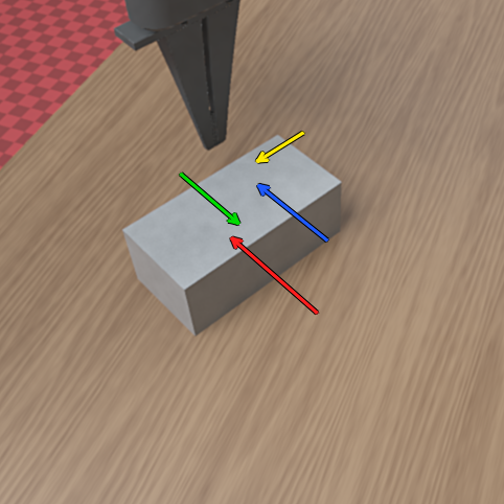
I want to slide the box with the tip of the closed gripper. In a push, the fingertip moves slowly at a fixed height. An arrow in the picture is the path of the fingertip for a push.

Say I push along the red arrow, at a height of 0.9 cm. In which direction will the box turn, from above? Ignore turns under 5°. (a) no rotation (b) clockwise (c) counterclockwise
a
